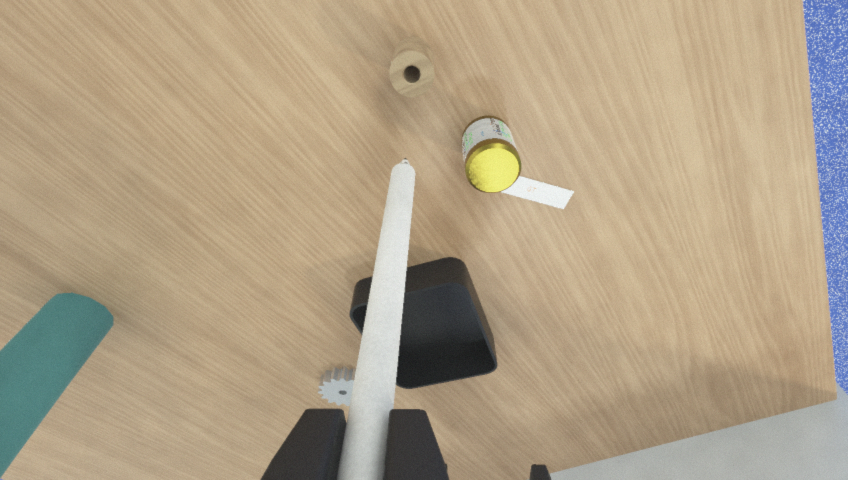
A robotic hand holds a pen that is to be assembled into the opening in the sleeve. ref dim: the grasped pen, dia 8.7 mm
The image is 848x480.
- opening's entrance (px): [411, 74]
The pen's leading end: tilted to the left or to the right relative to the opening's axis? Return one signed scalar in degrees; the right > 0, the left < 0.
0.9
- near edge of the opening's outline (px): [412, 66]
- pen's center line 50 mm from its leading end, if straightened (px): [397, 239]
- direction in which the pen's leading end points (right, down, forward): [0.02, -0.64, 0.76]
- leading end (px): [405, 158]
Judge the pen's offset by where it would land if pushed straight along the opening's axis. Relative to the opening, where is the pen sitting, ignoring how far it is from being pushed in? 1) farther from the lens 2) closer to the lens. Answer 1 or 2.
1
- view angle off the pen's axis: 29.4°
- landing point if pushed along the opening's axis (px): [413, 85]
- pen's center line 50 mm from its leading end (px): [393, 243]
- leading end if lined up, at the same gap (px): [403, 145]
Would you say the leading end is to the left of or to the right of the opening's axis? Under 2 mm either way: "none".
none
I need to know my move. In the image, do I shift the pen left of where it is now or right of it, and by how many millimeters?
Left of it, 1 mm
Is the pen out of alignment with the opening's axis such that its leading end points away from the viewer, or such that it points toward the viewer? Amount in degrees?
toward, 2.0°
